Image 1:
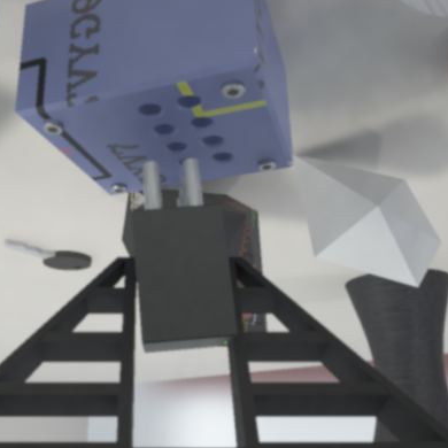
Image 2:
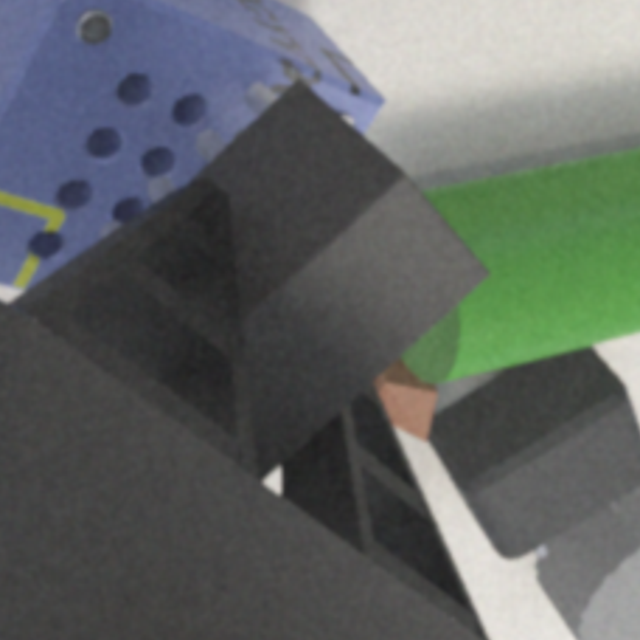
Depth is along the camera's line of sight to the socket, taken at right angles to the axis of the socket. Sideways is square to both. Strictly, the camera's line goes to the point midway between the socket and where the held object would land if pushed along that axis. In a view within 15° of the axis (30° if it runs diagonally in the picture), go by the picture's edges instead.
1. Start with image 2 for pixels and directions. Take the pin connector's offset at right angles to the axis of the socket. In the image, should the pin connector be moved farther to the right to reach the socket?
No
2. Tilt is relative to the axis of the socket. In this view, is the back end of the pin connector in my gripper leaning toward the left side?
No
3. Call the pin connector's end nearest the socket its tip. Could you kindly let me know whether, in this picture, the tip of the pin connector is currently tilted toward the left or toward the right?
The tip is tilted toward the left.
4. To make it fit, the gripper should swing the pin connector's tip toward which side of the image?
Right
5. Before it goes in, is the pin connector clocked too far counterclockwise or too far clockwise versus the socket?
clockwise
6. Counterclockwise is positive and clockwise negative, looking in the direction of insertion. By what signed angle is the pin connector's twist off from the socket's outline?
-21.2°
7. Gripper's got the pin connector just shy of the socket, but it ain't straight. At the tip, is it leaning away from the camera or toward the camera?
Away
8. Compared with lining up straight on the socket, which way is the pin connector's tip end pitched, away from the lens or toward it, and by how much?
Away from the lens, 6.3°
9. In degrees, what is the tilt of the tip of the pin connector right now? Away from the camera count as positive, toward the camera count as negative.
+6.3°
